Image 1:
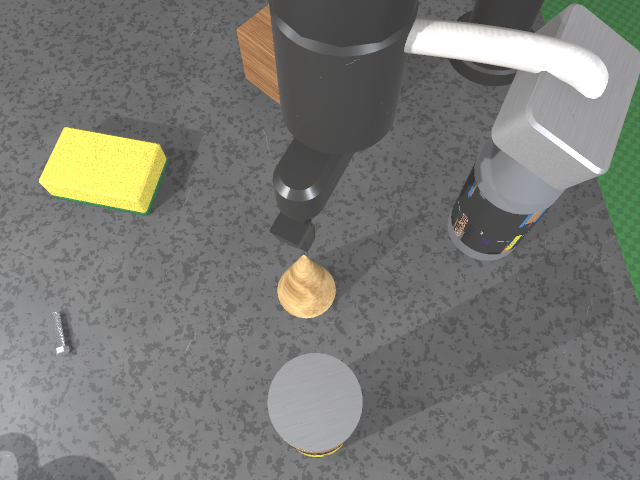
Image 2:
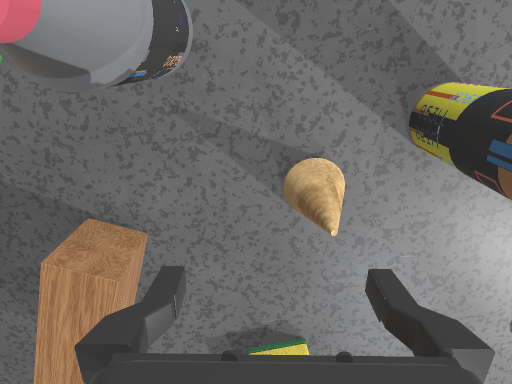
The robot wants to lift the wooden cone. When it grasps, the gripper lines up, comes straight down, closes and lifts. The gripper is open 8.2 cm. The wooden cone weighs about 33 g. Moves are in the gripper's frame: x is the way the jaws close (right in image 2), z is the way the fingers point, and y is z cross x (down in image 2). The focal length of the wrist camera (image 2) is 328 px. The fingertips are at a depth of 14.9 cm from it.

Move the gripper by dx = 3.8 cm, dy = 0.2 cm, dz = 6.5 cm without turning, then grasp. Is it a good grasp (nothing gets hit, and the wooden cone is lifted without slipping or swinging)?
Yes
